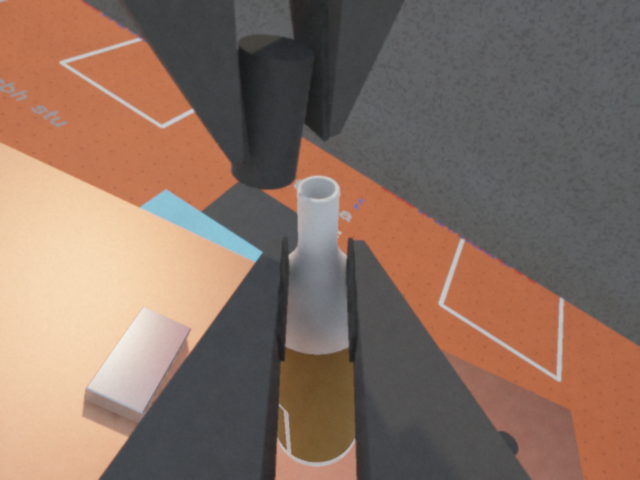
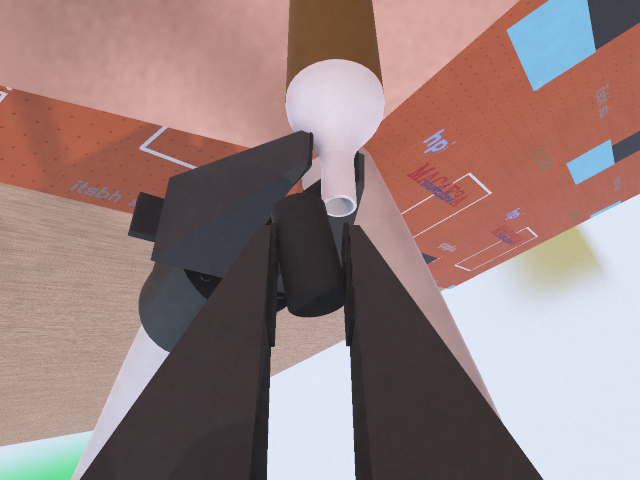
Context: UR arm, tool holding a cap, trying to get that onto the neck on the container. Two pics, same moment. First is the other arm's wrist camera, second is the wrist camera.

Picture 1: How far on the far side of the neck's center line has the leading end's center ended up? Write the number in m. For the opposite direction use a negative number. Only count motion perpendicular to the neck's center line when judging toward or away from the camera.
-0.0001
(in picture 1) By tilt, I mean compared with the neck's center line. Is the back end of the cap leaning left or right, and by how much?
Right, 9°
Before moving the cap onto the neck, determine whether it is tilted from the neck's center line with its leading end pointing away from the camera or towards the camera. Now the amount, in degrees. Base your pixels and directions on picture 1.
6 deg towards
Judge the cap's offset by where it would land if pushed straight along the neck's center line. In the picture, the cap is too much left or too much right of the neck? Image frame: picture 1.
Too much left
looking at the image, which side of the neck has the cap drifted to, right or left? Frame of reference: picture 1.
left
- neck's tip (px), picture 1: (318, 188)
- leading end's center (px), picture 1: (263, 172)
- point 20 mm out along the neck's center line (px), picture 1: (318, 118)
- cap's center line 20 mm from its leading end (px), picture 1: (271, 95)
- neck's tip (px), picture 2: (339, 206)
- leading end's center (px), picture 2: (298, 210)
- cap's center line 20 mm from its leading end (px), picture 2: (310, 267)
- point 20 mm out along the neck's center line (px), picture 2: (341, 262)
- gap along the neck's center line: 0.0055 m
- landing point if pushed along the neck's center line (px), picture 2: (298, 195)
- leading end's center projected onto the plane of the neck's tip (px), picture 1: (265, 190)
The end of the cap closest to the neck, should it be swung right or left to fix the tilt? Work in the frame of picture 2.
It should be swung right.
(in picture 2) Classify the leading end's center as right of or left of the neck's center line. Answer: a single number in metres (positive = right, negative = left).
-0.0123
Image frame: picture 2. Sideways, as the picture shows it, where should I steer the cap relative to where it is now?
Further right
